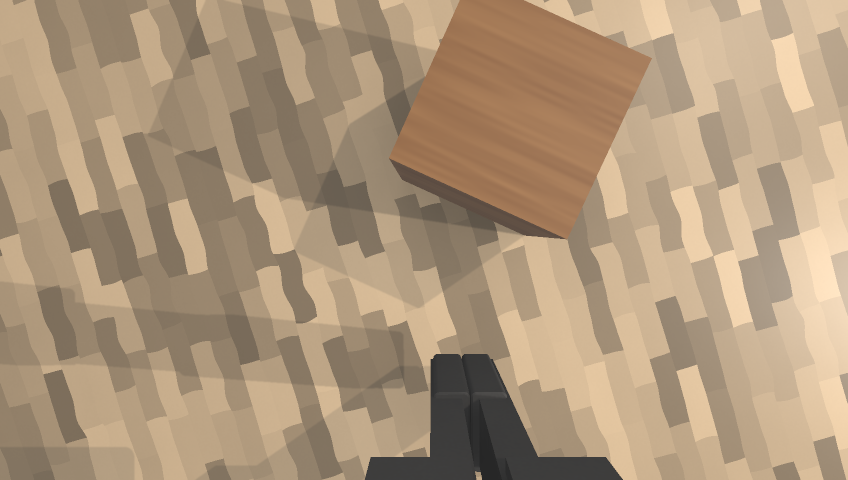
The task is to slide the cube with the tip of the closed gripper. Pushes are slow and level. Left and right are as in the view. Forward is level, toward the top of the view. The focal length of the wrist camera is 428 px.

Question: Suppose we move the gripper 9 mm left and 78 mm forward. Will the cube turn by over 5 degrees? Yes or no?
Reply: Yes

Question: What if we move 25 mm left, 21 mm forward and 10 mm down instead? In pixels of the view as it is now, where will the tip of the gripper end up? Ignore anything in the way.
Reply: (393, 318)

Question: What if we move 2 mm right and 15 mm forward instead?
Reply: (468, 341)
